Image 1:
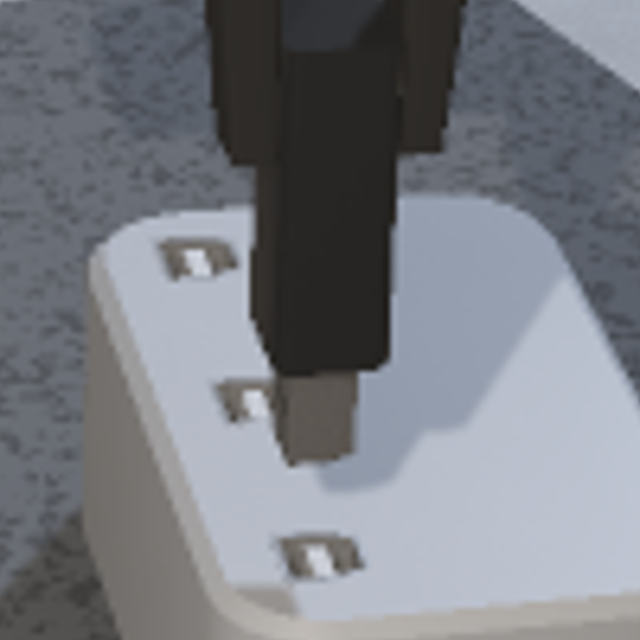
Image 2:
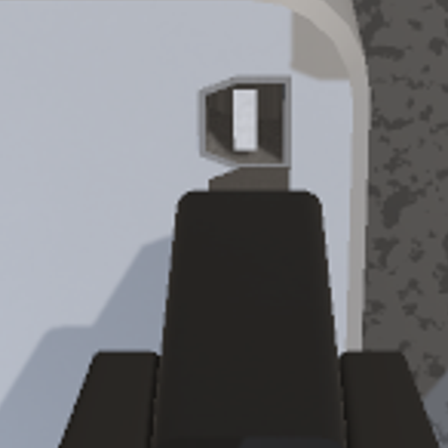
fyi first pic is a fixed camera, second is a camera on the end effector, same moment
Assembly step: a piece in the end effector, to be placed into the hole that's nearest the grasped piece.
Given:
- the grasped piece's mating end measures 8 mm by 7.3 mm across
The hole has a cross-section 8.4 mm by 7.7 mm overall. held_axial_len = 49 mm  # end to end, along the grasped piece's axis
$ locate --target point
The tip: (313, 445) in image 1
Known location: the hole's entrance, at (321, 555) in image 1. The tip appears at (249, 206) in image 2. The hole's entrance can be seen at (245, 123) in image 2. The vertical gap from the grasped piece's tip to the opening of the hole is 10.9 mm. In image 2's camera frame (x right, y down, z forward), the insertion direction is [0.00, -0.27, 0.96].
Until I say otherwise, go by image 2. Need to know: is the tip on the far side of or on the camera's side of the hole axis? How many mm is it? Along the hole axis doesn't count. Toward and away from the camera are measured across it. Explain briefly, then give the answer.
Image 2: tip at (249, 206), hole at (245, 123)
Image 1: tip at (313, 445), hole at (321, 555)
Let g be the gap along the axis, d the offset away from image 2's camera, and s the offset to the right in image 2
s ≈ 0.4 mm
In image 2 it looks 7.6 mm out along the axis: 0.37 g + 0.93 d = 7.6
In image 1 it looks 11.2 mm out along the axis: 0.86 g + 0.5 d - 0.12 s = 11.2
Solving: g = 10.8 mm, d = 3.9 mm
Answer: Far side, 3.9 mm
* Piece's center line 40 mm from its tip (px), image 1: (328, 95)
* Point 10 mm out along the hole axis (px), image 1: (325, 470)
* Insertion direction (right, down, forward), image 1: [-0.08, 0.92, 0.39]
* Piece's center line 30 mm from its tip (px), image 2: (249, 377)
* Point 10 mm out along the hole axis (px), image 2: (244, 163)
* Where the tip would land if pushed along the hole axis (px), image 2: (249, 159)
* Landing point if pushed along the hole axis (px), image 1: (309, 537)
